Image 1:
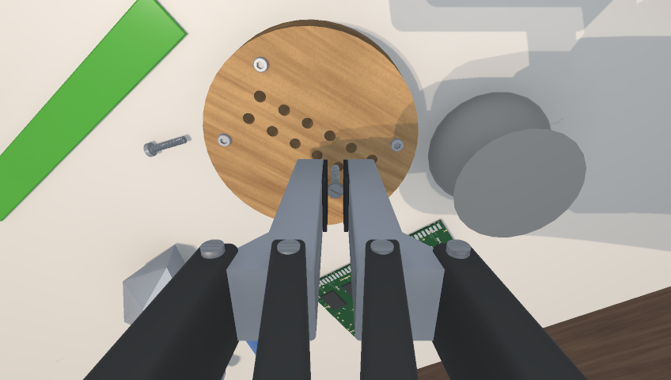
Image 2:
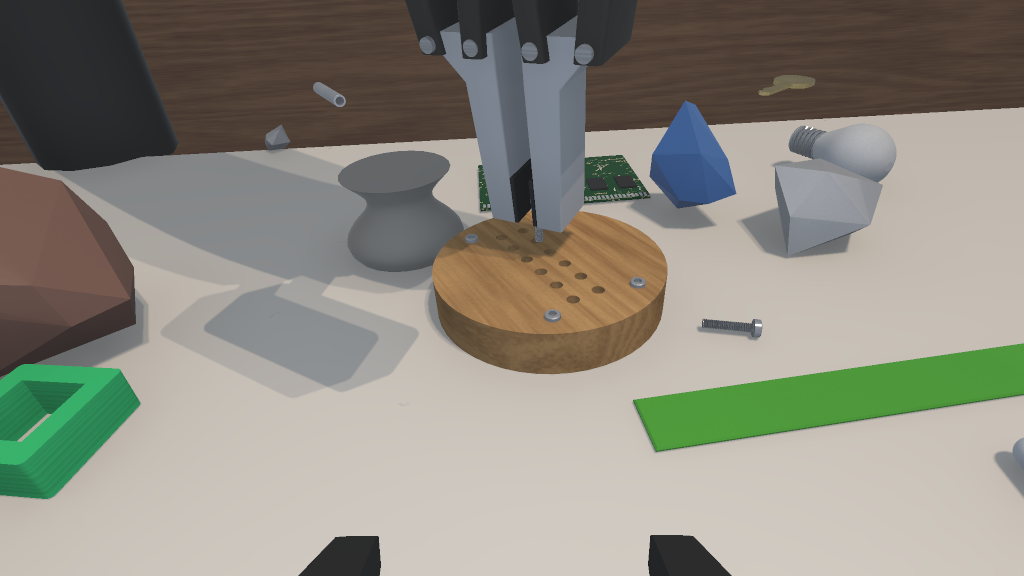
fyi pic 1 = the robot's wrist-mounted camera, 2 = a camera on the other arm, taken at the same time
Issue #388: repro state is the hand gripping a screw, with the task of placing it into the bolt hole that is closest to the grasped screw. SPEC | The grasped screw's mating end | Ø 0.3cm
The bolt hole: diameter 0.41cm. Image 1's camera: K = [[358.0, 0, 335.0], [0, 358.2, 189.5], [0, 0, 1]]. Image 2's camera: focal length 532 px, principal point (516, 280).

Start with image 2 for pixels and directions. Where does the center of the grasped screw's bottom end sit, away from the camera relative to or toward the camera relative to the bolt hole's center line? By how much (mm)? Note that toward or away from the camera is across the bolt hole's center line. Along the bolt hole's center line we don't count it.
toward, 0.1 mm
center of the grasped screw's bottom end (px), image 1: (335, 167)
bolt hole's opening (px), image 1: (338, 166)
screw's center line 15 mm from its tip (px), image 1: (335, 188)
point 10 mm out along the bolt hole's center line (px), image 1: (338, 180)
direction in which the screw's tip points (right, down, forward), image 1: [0.00, -0.54, 0.84]
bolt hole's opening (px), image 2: (536, 240)
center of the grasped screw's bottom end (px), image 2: (539, 240)
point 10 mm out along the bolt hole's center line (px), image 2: (535, 215)
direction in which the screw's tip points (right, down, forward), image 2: [0.05, 0.83, 0.55]
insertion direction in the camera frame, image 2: [0.05, 0.83, 0.55]
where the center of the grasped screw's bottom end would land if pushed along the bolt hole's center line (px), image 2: (539, 240)
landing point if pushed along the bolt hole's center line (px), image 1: (335, 167)
